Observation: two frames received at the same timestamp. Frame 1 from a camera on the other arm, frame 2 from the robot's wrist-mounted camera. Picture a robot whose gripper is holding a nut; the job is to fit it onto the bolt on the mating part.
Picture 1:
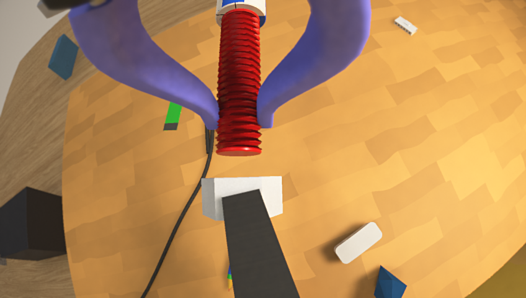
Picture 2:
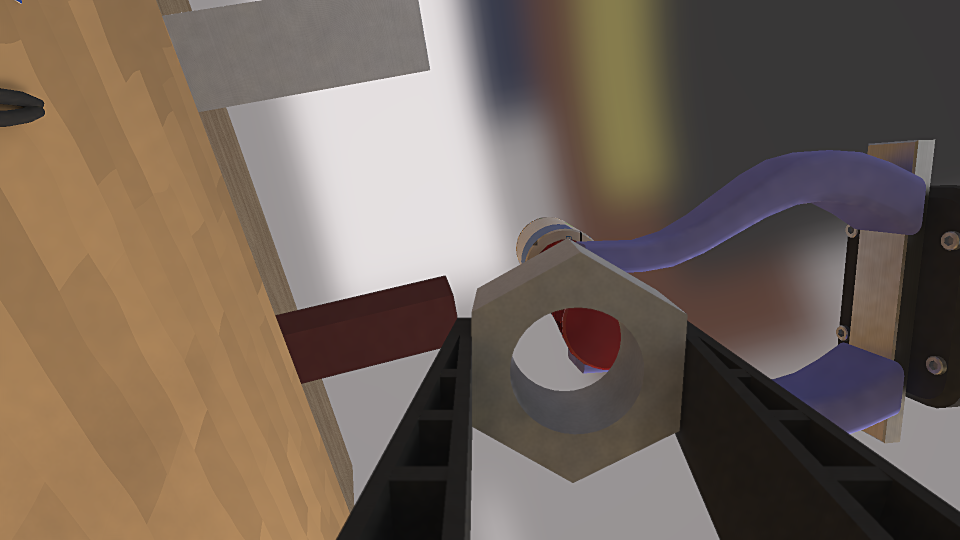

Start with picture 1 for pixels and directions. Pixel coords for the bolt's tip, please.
(238, 153)

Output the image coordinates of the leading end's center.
(240, 177)

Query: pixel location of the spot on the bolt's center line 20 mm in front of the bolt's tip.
(239, 194)

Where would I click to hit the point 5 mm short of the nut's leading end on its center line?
(241, 186)

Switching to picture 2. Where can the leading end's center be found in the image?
(564, 338)

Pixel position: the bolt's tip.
(611, 325)

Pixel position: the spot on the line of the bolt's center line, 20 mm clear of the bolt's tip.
(632, 350)

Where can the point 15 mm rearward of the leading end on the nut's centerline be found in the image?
(573, 362)

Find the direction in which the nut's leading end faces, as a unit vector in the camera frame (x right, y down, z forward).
[0.04, -0.18, 0.98]

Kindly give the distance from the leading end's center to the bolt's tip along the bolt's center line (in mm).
11.3 mm

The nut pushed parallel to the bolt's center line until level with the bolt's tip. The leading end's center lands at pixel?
(558, 325)

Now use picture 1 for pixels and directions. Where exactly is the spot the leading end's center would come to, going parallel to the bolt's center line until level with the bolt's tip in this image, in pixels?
(240, 156)

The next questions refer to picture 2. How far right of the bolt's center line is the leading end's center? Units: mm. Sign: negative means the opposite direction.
-12.5

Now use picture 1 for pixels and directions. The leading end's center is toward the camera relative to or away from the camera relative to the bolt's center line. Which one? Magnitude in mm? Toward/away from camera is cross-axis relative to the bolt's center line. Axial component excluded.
Away, 12.5 mm

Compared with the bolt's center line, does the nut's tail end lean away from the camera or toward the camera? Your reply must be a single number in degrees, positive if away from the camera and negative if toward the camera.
+1.5
